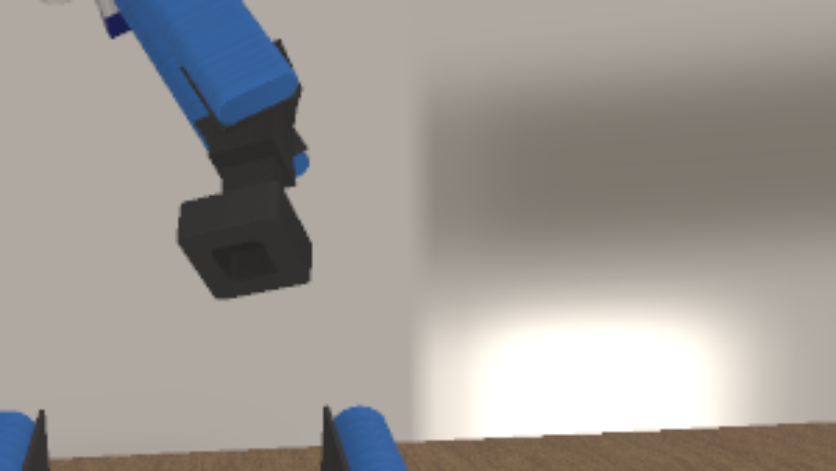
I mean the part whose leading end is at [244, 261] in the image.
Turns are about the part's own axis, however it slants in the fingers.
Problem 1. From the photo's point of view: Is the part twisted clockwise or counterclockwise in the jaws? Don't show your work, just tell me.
Counterclockwise
